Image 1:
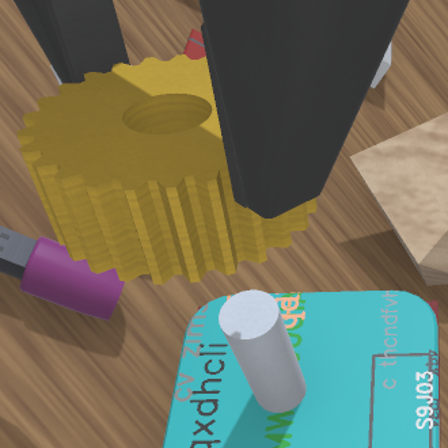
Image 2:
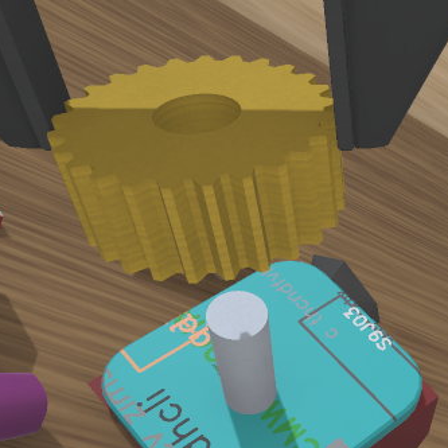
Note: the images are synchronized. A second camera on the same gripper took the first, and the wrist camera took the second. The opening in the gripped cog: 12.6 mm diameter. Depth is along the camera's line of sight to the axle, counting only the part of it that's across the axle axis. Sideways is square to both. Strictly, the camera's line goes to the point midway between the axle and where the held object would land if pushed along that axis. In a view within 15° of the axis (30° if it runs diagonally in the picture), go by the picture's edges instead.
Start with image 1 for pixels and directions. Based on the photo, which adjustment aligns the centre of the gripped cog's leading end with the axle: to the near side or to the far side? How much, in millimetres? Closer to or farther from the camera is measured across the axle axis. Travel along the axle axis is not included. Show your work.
Image 1: leading end at x=189, y=203, axle at x=248, y=314
Image 2: leading end at x=218, y=203, axle at x=237, y=314
Let g be the gap along the axis, d the offset away from image 1's camera, and s the offset to the right in image 1
s ≈ -1.8 mm
In image 1 it looks 19.4 mm out along the axis: 0.63 g + 0.78 d + 0.01 s = 19.4
In image 2 it looks 0.0 mm across the axis (right is positive): -0.81 d + 0.59 s = 0.0
Solving: g = 32.4 mm, d = -1.3 mm
So: Far side, 1.3 mm
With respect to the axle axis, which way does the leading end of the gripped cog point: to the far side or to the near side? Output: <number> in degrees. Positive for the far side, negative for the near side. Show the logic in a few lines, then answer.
If it were straight, the gripped cog would be seen about 48° from end-on
It's seen about 59° from end-on
Its rear end leans 59 - 48 = 11° to the far side, so its leading end points to the near side
So: -11
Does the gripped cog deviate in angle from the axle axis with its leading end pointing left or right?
Left
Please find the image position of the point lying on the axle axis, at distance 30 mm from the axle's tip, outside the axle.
x=203, y=206
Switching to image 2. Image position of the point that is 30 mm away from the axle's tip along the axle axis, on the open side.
x=218, y=205
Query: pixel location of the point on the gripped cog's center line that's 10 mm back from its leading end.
x=204, y=144
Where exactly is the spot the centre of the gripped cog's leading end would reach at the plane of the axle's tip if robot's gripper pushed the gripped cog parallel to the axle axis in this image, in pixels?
x=238, y=323
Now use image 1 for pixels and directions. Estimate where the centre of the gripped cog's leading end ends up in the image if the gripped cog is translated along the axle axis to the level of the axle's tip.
x=242, y=322
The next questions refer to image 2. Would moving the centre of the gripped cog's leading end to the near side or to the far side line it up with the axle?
Far side
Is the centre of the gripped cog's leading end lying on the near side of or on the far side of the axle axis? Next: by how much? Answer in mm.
Near side, 2.2 mm
